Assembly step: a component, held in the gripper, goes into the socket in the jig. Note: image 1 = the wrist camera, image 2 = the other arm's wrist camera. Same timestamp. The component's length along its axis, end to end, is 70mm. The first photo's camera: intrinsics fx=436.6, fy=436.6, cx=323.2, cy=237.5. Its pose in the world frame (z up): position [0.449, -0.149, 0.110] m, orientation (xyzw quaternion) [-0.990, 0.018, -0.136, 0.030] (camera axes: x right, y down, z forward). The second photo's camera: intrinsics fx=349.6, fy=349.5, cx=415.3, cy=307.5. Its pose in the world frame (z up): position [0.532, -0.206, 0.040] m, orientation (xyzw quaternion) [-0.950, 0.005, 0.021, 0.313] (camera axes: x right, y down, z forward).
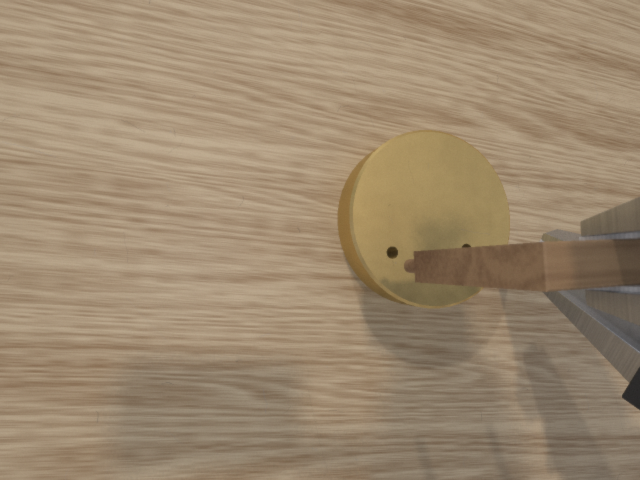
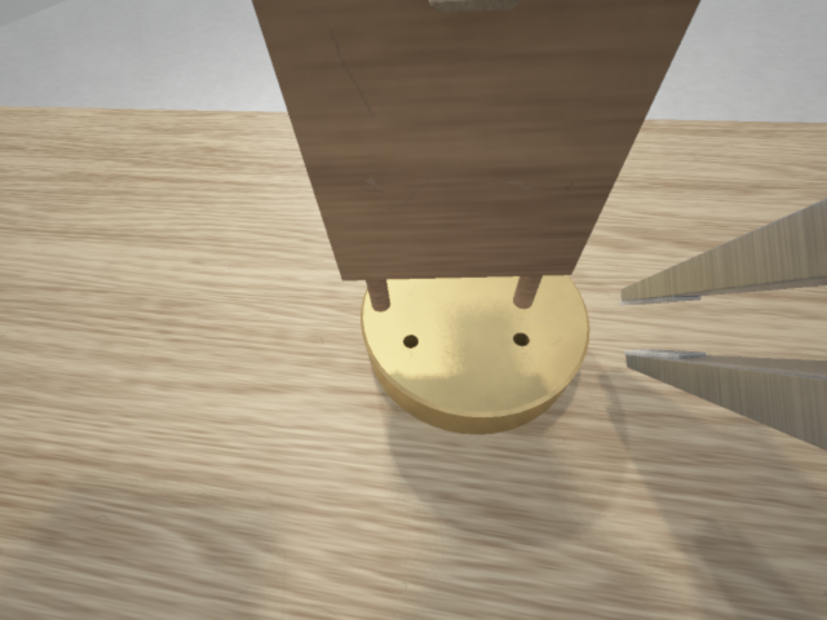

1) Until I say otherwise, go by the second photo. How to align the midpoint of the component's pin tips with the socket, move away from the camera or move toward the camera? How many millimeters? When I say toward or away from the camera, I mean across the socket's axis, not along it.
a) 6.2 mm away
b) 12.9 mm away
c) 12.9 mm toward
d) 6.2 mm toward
a

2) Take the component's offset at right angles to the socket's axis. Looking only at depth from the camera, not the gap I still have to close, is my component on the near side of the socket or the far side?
It's on the near side.

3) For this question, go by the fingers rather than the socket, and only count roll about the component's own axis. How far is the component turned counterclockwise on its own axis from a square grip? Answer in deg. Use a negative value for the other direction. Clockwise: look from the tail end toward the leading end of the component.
0

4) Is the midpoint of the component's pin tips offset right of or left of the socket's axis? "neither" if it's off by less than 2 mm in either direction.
Left

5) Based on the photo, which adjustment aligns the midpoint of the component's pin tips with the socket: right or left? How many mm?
Right, 5.1 mm

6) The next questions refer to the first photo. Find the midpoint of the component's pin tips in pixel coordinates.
(453, 263)

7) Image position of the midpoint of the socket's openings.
(430, 251)

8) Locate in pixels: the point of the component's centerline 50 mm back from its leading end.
(562, 262)

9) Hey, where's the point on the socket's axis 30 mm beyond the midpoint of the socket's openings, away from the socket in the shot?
(472, 248)

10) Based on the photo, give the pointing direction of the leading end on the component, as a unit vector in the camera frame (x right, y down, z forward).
[-0.27, 0.06, 0.96]

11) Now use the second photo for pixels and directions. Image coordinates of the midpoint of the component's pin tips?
(451, 304)

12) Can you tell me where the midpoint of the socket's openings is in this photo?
(465, 340)

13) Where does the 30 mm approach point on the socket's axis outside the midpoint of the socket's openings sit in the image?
(474, 279)

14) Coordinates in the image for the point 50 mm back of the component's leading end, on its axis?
(465, 86)

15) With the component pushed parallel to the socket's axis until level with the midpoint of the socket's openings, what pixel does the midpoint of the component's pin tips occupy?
(448, 355)

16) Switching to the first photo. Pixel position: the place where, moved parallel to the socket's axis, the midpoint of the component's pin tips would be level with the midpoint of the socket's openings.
(418, 264)
